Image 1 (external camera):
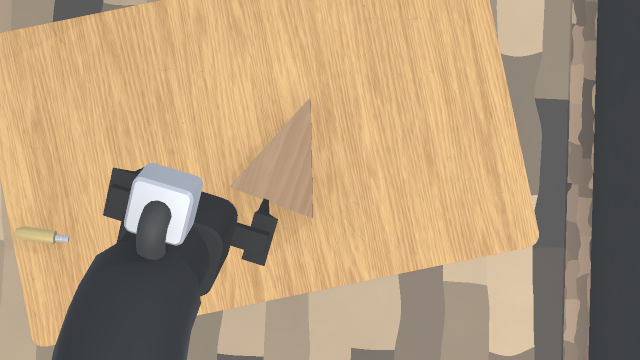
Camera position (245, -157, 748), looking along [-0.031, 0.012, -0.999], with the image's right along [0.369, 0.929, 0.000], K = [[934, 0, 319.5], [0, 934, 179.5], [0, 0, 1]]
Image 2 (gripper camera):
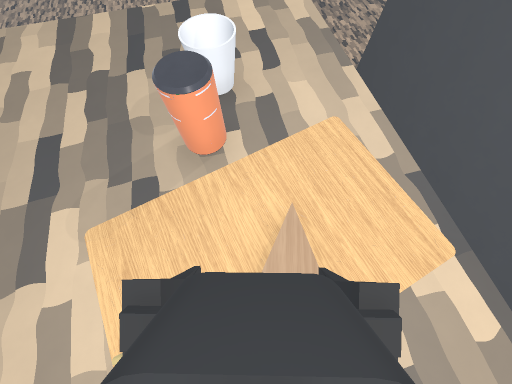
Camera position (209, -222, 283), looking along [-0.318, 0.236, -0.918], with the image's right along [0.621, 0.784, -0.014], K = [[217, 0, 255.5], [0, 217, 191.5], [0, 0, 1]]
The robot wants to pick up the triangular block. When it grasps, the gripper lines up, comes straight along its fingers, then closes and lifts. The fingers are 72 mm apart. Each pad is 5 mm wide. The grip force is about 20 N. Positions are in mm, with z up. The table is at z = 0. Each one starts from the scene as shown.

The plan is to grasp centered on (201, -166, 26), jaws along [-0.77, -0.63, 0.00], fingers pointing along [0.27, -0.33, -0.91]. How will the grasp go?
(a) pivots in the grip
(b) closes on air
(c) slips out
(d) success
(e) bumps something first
d

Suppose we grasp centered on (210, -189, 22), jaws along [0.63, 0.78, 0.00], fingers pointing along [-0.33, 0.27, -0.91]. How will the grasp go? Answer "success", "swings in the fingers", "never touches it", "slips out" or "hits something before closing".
hits something before closing

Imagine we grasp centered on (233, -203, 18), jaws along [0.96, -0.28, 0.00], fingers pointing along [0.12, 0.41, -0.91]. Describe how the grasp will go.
A finger hits the triangular block on the way in.
